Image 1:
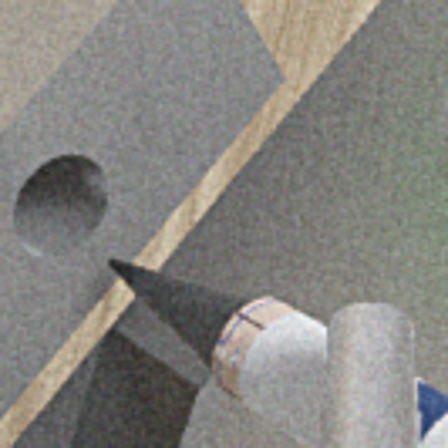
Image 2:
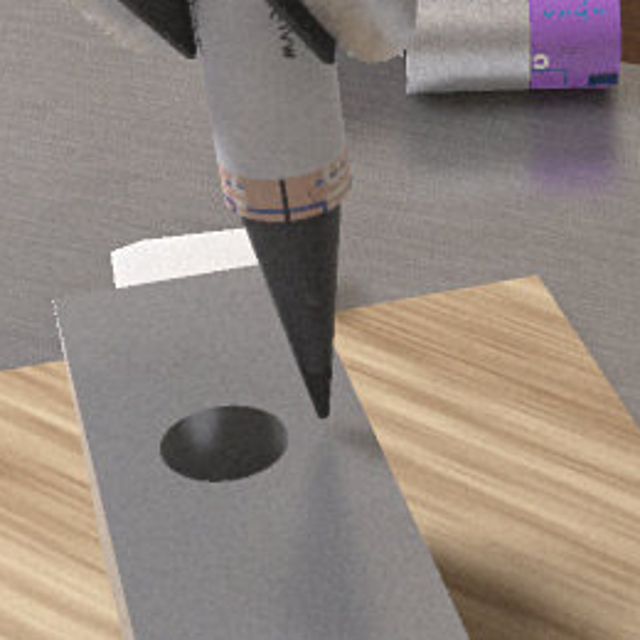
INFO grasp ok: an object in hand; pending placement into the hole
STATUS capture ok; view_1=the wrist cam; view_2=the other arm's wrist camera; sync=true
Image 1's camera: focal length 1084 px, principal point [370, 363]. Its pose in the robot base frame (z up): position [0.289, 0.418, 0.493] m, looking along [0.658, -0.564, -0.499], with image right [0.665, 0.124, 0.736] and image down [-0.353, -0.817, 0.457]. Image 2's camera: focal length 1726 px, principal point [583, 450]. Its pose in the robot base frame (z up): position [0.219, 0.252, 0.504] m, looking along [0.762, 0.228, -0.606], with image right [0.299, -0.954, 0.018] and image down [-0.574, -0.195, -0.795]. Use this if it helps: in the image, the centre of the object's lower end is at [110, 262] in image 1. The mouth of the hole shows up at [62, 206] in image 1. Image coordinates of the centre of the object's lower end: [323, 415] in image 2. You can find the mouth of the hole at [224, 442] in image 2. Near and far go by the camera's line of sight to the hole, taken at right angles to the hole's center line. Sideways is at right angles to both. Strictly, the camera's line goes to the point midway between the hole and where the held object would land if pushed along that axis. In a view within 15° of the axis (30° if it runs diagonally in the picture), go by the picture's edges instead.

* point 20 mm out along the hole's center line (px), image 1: [151, 264]
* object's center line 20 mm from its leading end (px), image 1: [196, 313]
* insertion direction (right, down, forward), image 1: [-0.74, -0.46, 0.50]
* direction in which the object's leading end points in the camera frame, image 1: [-0.74, -0.41, 0.54]
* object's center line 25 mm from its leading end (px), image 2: [296, 242]
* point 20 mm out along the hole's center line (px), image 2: [206, 306]
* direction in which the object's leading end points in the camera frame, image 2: [0.04, 0.80, 0.60]
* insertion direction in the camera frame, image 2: [-0.02, 0.80, 0.61]
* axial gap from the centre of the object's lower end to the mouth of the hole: 1.9 mm
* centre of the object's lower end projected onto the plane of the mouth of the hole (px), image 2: [324, 427]
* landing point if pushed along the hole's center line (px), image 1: [103, 257]
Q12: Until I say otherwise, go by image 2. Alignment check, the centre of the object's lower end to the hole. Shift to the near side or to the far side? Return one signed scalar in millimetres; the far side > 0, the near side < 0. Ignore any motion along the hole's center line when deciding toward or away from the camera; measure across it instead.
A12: -0.8
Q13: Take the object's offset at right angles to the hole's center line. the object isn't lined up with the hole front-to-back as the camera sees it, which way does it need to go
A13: forward, toward the camera
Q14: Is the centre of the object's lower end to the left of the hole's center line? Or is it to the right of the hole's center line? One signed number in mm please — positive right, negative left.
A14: 12.4
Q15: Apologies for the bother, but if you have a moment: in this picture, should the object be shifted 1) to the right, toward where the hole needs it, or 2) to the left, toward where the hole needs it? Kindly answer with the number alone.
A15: 2
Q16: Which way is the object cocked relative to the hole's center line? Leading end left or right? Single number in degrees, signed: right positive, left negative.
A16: 3
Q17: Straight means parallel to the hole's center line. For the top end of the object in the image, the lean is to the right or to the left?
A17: left
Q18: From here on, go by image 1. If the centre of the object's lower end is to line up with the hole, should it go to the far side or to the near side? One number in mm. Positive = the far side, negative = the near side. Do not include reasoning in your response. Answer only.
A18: -12.1
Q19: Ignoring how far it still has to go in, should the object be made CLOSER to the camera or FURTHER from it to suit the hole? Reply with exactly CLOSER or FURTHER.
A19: CLOSER
